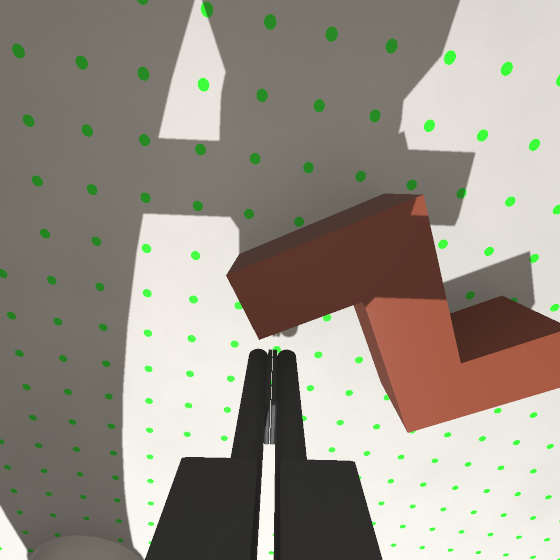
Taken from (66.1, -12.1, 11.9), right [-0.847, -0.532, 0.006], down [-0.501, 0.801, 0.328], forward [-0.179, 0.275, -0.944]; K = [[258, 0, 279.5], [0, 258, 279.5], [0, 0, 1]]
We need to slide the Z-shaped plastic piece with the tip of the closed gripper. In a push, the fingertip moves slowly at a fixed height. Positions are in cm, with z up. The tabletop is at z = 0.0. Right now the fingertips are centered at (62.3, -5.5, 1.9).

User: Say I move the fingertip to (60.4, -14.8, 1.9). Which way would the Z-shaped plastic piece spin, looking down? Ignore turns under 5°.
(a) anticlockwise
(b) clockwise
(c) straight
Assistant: b

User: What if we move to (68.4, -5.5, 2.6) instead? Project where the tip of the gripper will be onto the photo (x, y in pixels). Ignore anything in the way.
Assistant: (140, 309)

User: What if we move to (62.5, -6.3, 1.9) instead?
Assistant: (278, 351)
